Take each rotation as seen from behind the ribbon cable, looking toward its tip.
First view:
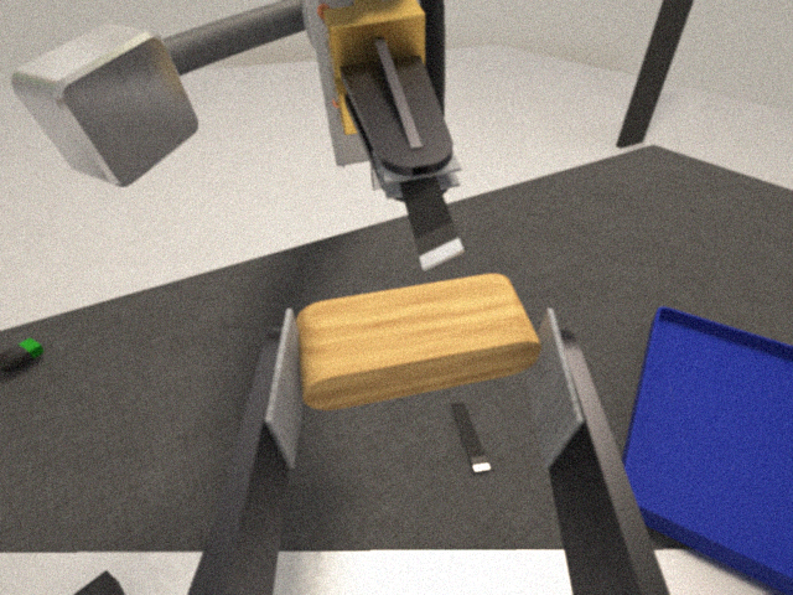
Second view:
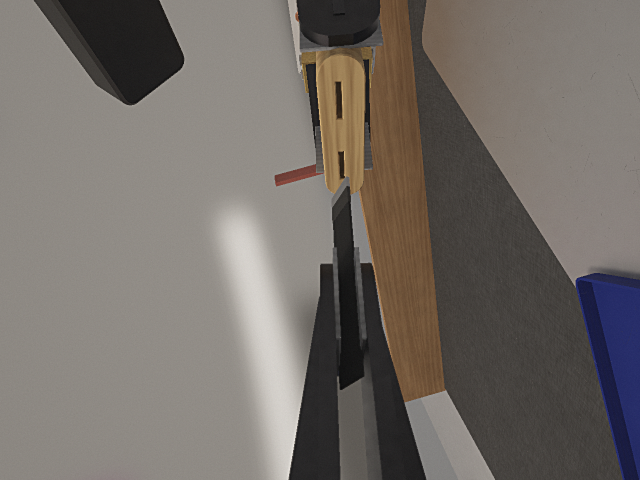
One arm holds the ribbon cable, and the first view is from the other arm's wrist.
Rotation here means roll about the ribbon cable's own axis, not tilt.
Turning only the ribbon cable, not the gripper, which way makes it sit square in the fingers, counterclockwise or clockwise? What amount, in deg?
24° counterclockwise
